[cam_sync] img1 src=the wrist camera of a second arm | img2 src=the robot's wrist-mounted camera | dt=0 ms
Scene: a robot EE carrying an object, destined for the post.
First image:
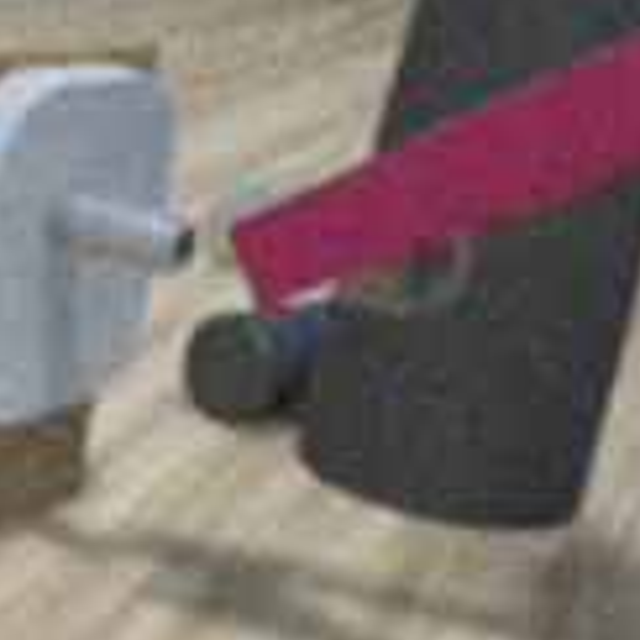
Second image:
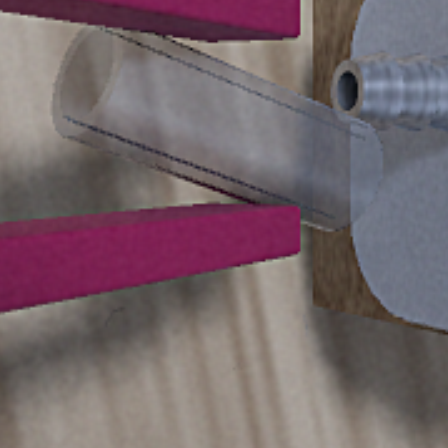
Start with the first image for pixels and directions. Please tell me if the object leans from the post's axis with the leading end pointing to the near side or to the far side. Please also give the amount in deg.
Far side, 19°

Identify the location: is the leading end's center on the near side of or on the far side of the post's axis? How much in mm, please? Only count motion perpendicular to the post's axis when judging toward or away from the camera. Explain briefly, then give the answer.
The first image: leading end at (236, 225), post at (183, 249)
The second image: leading end at (344, 176), post at (347, 90)
Let g be the gap along the axis, d the offset away from the first image's camera, and s the offset downward in the first image
s ≈ -4.3 mm
In the first image it looks 5.0 mm out along the axis: 0.89 g + 0.45 d = 5.0
In the second image it looks 8.2 mm across the axis (down is positive): 0.98 d - 0.18 s = 8.2
Solving: g = 1.8 mm, d = 7.6 mm
Final answer: Far side, 7.6 mm

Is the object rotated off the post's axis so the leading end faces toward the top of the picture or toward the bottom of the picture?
Down
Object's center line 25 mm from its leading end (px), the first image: (400, 258)
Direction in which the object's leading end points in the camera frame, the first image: [-0.58, -0.27, 0.77]
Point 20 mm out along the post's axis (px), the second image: (163, 87)
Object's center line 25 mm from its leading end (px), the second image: (131, 92)
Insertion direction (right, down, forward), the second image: [0.89, 0.00, 0.45]
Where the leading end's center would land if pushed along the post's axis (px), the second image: (361, 176)
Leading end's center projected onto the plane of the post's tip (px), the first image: (222, 221)

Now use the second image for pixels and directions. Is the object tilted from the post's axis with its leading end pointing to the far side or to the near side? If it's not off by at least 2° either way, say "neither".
Far side

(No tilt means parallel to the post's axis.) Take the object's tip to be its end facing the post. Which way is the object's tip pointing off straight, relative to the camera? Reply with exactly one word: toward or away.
away
